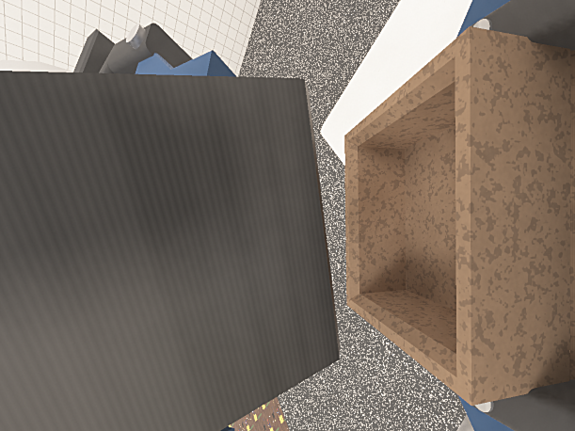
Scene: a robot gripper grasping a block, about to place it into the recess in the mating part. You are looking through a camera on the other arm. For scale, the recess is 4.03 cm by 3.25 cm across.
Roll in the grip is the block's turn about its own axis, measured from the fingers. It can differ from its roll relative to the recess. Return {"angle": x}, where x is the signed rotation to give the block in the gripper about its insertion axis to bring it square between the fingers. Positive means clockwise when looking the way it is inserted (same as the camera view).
{"angle": -24.9}

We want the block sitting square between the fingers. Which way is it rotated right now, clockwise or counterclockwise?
Right now it's rotated clockwise, by 24.9°.

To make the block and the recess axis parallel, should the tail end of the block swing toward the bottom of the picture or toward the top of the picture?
Up

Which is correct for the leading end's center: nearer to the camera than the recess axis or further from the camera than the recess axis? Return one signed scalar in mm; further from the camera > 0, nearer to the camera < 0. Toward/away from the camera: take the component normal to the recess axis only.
-4

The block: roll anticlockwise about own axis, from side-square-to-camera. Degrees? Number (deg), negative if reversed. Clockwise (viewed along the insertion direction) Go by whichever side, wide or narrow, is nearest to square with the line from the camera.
-13.5

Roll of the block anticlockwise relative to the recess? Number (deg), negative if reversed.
-9.8

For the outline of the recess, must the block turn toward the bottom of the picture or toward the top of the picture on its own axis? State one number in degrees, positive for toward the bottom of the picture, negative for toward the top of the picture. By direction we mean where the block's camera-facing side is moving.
-9.8

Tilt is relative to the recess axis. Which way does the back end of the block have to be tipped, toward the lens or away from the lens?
Away from the lens

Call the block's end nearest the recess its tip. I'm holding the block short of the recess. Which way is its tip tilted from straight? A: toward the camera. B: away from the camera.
B
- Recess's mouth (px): [384, 220]
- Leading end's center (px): [283, 221]
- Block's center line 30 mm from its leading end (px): [63, 278]
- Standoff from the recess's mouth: 22 mm
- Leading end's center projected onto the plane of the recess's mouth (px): [394, 219]
